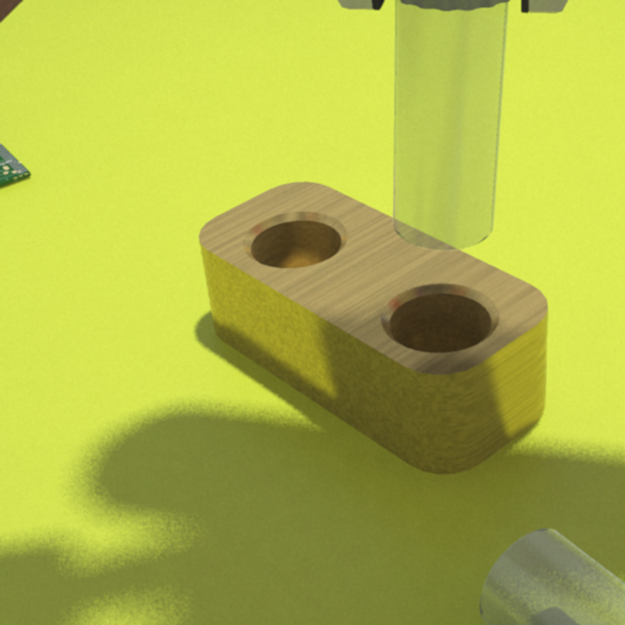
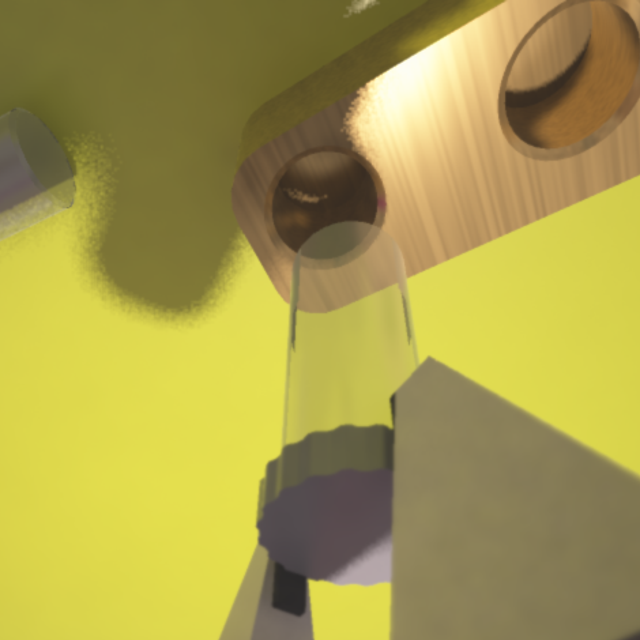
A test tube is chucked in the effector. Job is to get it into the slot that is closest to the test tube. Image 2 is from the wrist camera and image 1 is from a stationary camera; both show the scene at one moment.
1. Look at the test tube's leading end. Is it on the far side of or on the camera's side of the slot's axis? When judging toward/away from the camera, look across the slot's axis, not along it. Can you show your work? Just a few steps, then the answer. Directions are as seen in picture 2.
Picture 2: tip at (347, 273), slot at (324, 212)
Picture 1: tip at (442, 226), slot at (439, 316)
Let g be the gap along the axis, d the offset away from picture 2's camera, and s the offset to the right in picture 2
s ≈ 3.8 mm
In picture 2 it looks 12.5 mm out along the axis: 0.4 g + 0.92 d - 0.03 s = 12.5
In picture 1 it looks 21.8 mm out along the axis: 0.81 g + 0.27 d + 0.53 s = 21.8
Solving: g = 23.2 mm, d = 3.6 mm
So: Far side
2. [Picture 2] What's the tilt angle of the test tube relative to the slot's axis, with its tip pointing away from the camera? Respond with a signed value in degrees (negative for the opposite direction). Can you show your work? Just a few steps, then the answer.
Tip at (347, 273)
50 mm back along its center line: (354, 442)
If it were straight, that would be at (364, 430)
The difference has a component of 10.9 px away from the camera
At about 4.45 px/mm, that's 10.9 / 4.45 = 2.4 mm
Its tail end leans asin(2.4 / 50) = 3° that way, so its tip points towards the camera
So: -3
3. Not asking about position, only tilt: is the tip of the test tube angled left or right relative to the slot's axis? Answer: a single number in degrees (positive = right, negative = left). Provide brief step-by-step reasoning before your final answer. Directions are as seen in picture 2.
Tip at (347, 273)
50 mm back along its center line: (354, 442)
If it were straight, that would be at (364, 430)
The difference has a component of 11.1 px left
At about 6.25 px/mm, that's 11.1 / 6.25 = 1.8 mm
Its tail end leans asin(1.8 / 50) = 2° that way, so its tip points right
So: 2
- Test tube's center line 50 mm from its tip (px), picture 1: (450, 30)
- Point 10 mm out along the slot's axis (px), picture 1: (438, 283)
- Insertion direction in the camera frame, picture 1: [0.09, 0.81, 0.58]
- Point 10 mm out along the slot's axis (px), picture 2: (325, 231)
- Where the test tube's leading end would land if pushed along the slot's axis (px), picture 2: (341, 224)
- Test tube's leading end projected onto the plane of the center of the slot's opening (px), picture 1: (445, 304)
